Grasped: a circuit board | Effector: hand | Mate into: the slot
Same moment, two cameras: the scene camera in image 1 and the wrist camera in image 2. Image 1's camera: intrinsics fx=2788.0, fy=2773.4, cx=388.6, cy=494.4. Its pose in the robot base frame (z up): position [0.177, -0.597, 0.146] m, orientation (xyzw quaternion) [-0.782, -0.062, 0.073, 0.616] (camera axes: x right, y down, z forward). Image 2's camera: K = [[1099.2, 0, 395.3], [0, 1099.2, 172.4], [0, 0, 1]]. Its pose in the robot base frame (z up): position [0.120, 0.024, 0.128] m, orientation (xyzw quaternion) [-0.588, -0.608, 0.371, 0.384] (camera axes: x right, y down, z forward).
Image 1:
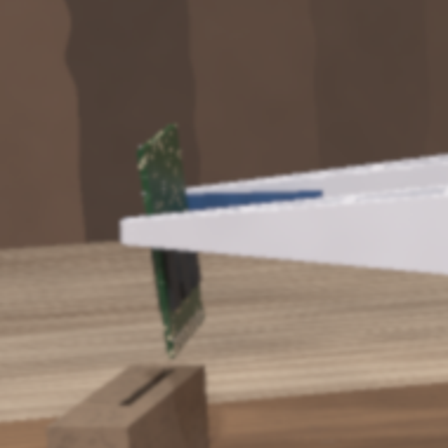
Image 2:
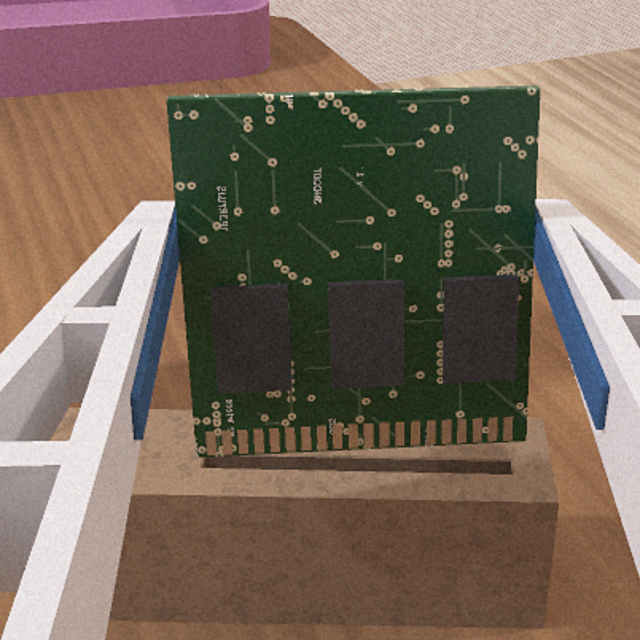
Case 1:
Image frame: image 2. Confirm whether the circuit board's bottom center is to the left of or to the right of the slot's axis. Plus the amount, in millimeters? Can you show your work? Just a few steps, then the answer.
Bottom at (362, 446), slot at (358, 463)
Gap along the axis ≈ 11.0 mm
Pushed straight in, it lands at (361, 512)
Its miss has a component of 4.3 px right
Scale that way ≈ 7.26 px/mm
Offset = 4.3 / 7.26 = 0.6 mm
=> Right, 0.6 mm
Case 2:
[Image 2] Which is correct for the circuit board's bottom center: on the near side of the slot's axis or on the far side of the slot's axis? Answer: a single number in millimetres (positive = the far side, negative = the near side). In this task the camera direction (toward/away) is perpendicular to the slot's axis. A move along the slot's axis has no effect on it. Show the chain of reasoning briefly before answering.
Image 2: bottom at (362, 446), slot at (358, 463)
Image 1: bottom at (187, 339), slot at (148, 386)
Let g be the gap along the axis, d the offset away from image 2's camera, and s the offset to the right in image 2
s ≈ 0.6 mm
In image 2 it looks 2.1 mm out along the axis: 0.76 g + 0.65 d = 2.1
In image 1 it looks 9.7 mm across the axis (right is positive): -0.97 d + 0.25 s = 9.7
Solving: g = 11.2 mm, d = -9.8 mm
=> -9.8
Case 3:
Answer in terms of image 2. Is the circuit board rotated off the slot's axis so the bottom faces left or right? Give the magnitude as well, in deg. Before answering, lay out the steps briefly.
Bottom at (362, 446)
30 mm back along its center line: (358, 234)
If it were straight, that would be at (367, 243)
The difference has a component of 9.4 px left
At about 8.43 px/mm, that's 9.4 / 8.43 = 1.1 mm
Its tail end leans asin(1.1 / 30) = 2° that way, so its bottom points right
=> Right, 2 degrees
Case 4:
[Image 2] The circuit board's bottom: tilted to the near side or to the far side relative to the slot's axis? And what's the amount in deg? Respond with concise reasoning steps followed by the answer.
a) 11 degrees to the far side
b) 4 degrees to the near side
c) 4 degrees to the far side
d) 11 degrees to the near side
If it were straight, the circuit board would be seen about 51° from end-on
It's seen about 55° from end-on
Its tail end leans 55 - 51 = 4° to the far side, so its bottom points to the near side
=> b
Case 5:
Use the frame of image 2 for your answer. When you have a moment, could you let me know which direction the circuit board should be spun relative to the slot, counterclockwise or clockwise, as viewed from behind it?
Clockwise
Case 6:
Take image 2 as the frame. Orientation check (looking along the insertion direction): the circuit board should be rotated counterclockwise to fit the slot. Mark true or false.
False
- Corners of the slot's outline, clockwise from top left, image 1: (117, 405), (165, 368), (176, 368), (129, 405)
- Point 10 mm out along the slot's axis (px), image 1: (145, 344)
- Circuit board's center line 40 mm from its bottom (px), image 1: (161, 169)
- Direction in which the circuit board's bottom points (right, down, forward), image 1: [0.13, 0.96, 0.25]
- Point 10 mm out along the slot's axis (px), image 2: (359, 406)
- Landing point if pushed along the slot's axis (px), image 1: (189, 385)
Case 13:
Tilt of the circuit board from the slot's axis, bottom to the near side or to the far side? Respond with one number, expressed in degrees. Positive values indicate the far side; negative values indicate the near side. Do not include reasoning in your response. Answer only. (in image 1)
1
